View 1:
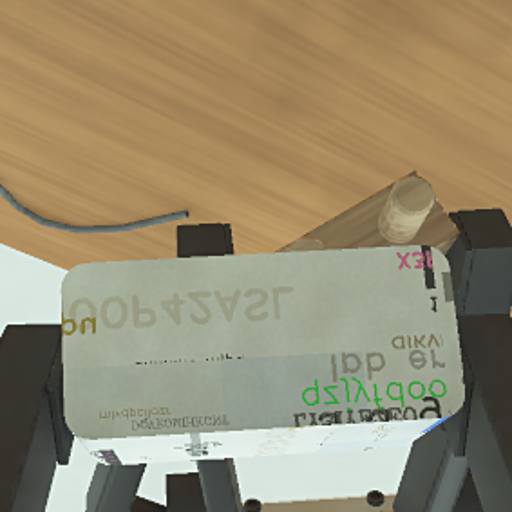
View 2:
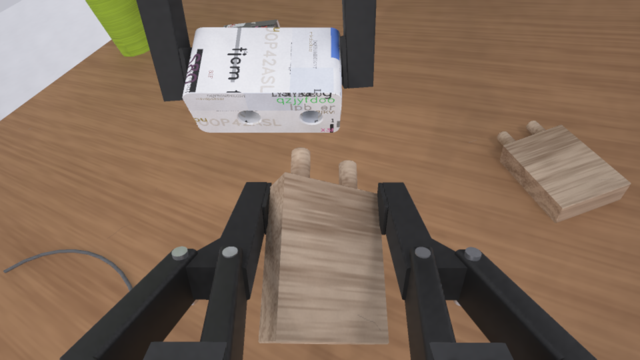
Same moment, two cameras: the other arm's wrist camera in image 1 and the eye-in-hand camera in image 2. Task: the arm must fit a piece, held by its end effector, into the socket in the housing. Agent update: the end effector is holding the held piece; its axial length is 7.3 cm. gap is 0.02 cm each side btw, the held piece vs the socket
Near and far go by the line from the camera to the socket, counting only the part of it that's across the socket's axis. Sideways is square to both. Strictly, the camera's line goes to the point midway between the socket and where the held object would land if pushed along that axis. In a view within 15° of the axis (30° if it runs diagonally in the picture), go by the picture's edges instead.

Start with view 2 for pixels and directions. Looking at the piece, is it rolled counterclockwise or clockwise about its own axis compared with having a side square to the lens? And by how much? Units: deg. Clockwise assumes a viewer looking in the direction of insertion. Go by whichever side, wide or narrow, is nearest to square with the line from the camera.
clockwise, 29°

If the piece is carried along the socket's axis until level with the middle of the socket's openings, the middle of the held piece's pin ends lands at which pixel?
(325, 152)

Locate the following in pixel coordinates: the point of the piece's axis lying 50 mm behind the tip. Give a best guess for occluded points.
(325, 275)

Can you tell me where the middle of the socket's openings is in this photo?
(280, 117)

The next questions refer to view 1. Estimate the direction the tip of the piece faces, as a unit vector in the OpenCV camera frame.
[0.03, -0.25, -0.97]

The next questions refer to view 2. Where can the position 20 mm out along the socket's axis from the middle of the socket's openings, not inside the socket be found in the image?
(277, 166)

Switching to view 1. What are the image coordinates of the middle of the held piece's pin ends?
(361, 225)

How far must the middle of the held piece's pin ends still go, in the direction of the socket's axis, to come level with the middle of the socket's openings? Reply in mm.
2.9 mm

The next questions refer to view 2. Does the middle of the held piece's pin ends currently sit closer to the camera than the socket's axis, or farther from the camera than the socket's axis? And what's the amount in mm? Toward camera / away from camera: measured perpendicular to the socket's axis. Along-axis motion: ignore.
farther, 25.1 mm

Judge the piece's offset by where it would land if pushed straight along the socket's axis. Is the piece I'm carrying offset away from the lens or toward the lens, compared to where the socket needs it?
It's offset away from the lens.

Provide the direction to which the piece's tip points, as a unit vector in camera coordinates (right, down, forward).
[0.01, -0.90, 0.43]

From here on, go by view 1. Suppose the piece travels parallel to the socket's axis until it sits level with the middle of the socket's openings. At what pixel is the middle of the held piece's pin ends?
(364, 219)

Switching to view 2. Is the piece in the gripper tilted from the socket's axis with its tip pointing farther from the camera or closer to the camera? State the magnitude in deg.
farther, 1°

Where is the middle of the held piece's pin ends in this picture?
(325, 157)

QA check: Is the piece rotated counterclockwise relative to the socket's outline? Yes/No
No

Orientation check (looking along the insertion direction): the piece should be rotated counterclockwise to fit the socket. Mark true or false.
True

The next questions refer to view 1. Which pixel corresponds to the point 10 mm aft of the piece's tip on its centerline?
(352, 244)

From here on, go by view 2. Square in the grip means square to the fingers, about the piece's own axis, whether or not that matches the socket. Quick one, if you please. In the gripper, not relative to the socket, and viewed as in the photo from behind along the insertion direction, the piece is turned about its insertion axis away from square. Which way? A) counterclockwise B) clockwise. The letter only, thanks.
B

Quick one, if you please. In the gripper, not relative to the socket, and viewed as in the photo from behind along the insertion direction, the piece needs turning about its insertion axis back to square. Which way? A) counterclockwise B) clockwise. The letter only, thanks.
A

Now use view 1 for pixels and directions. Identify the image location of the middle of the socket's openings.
(280, 369)
